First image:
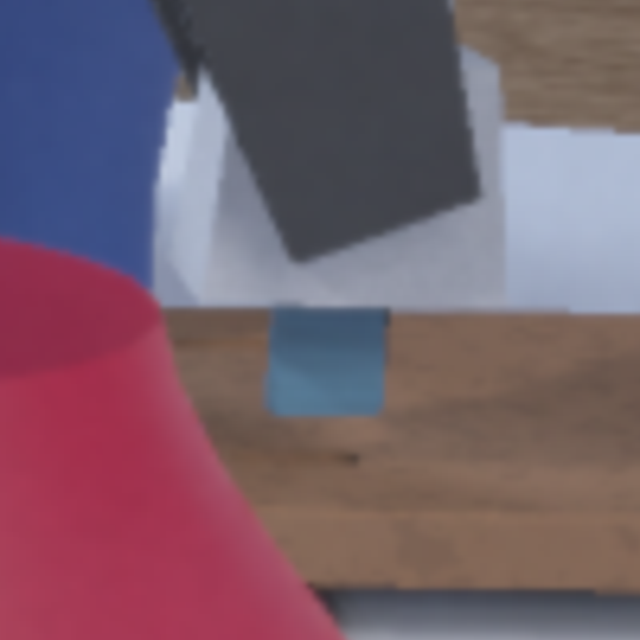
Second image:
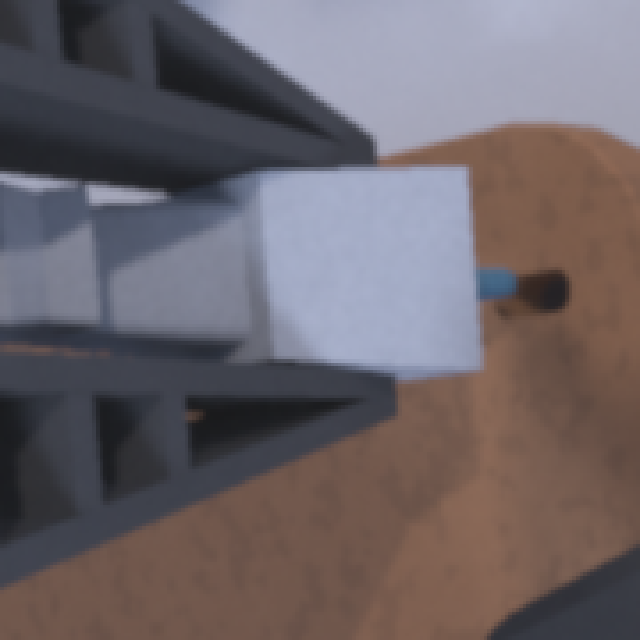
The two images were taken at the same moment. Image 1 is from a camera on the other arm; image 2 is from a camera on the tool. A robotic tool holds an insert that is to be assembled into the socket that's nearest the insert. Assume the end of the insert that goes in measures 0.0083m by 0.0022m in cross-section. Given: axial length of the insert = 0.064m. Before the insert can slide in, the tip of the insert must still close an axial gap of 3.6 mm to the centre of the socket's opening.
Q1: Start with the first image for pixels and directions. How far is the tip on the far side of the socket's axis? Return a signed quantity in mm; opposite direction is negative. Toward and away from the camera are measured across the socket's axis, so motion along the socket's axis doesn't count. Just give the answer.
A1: -0.4
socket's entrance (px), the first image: [295, 457]
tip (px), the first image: [323, 412]
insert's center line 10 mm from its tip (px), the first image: [333, 275]
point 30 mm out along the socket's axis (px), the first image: [325, 41]
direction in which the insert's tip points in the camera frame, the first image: [-0.01, 0.96, 0.27]
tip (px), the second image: [483, 287]
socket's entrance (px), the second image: [531, 294]
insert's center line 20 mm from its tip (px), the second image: [266, 282]
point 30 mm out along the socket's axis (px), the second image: [199, 288]
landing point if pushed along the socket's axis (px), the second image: [518, 288]
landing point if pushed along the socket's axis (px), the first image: [319, 460]
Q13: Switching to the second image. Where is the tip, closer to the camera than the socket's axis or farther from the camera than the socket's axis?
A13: farther
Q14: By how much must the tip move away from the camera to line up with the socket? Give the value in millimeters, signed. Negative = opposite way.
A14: -1.7
